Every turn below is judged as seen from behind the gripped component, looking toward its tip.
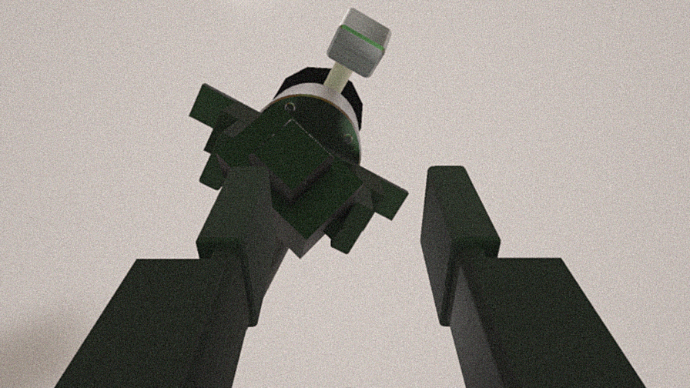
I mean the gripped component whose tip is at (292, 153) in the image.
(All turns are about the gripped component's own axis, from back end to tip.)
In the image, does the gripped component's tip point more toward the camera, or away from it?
Toward

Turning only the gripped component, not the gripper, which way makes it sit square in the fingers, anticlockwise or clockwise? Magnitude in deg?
20° clockwise
